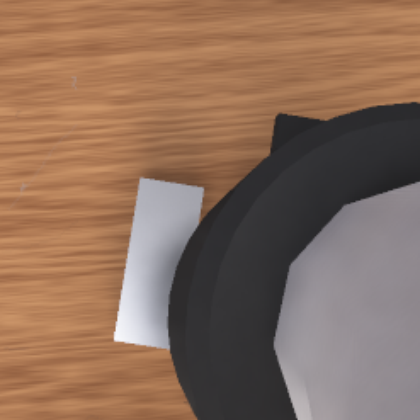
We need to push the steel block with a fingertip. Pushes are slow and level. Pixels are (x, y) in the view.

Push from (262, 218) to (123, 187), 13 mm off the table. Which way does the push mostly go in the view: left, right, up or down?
left

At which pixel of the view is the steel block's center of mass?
(157, 264)

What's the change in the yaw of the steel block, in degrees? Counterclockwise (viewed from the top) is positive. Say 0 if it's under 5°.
58
